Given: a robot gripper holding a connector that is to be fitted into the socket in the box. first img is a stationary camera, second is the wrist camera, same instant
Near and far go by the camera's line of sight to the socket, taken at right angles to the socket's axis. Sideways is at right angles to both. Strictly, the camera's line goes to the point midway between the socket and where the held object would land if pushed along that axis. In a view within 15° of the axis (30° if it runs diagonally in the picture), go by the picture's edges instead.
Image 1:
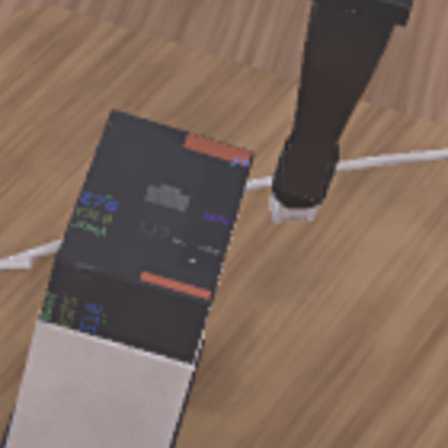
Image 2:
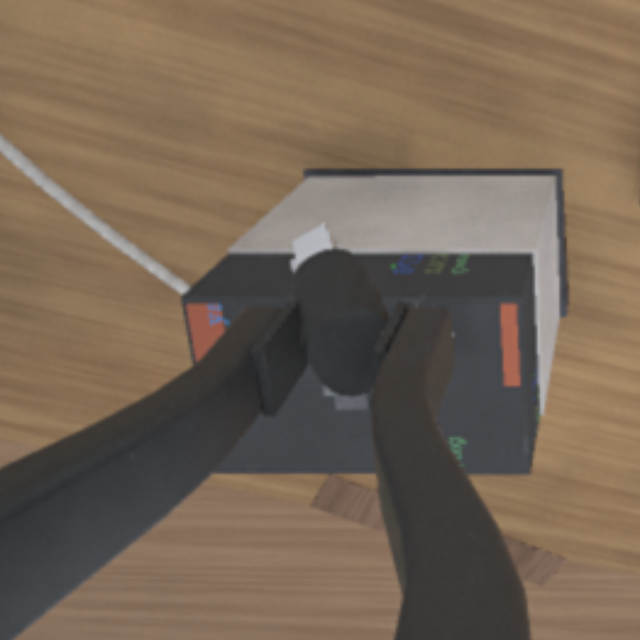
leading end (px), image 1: (291, 211)
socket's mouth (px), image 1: (167, 198)
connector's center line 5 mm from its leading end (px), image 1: (293, 204)
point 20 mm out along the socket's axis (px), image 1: (182, 144)
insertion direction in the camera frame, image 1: [-0.29, 0.73, 0.61]
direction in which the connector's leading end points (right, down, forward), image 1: [-0.21, 0.40, 0.89]
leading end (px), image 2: (323, 255)
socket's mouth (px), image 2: (349, 384)
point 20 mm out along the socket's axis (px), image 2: (316, 441)
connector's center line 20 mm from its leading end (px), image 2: (337, 299)
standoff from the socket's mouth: 9.8 mm
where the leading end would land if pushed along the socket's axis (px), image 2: (339, 236)
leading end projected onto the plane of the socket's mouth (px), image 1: (283, 237)
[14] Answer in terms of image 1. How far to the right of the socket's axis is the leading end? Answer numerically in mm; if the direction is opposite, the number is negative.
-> 34.6
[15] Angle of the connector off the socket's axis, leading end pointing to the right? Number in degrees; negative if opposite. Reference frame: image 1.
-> 1
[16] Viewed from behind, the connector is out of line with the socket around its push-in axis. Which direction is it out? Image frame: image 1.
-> Counterclockwise
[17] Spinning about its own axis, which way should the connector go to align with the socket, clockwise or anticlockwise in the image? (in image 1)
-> It should go clockwise.
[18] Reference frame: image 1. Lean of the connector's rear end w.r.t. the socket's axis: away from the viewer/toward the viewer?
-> toward
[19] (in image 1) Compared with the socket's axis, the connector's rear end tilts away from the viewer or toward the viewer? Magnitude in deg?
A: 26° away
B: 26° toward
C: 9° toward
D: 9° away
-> B
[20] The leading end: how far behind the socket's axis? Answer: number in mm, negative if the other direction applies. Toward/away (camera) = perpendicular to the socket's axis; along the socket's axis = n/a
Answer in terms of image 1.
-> -1.4
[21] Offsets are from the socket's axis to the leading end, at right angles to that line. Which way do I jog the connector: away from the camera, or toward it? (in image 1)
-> away
